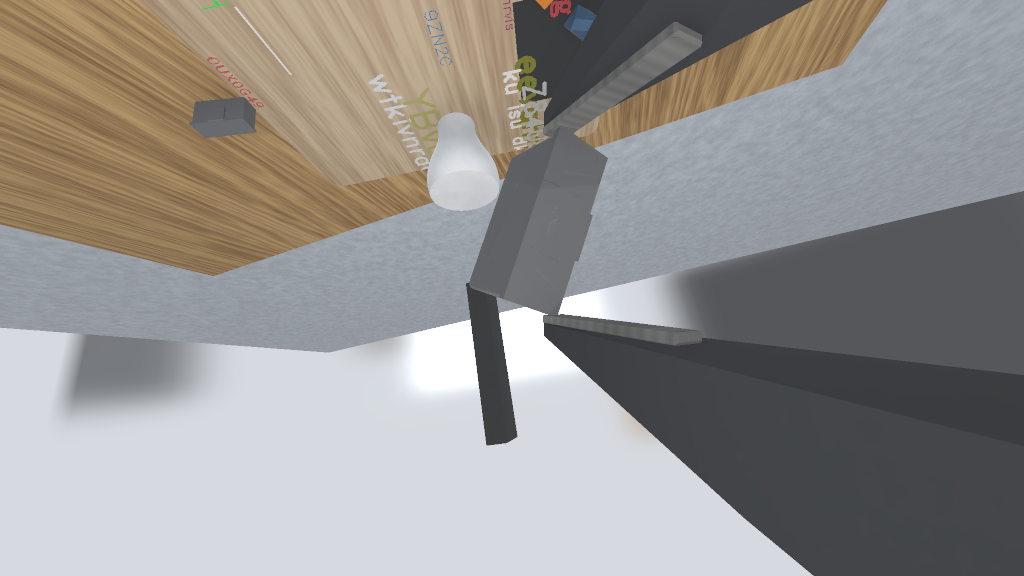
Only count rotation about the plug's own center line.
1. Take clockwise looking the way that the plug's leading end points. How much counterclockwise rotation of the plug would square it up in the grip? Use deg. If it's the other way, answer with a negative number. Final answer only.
18
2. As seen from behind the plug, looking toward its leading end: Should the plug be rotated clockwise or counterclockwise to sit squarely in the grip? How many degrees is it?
counterclockwise, 18°
